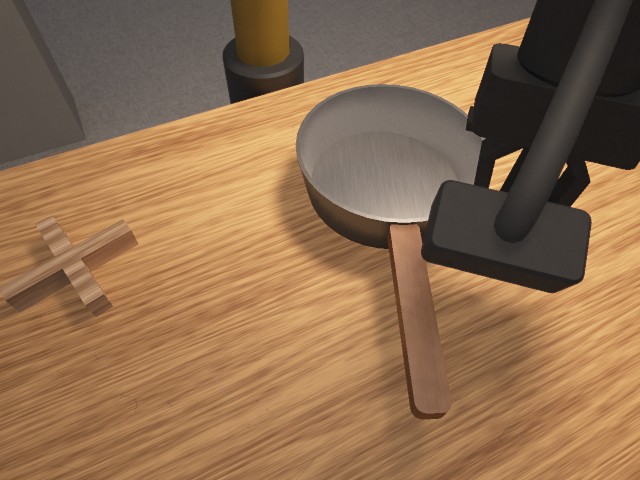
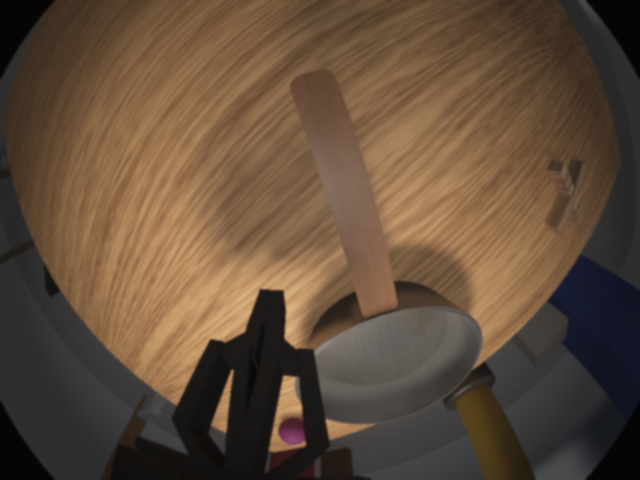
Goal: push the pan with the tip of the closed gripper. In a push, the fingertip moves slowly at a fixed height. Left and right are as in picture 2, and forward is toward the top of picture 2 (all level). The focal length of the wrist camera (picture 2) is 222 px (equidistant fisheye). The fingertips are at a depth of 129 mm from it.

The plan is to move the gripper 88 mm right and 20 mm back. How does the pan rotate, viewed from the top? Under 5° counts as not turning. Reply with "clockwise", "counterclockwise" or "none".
clockwise
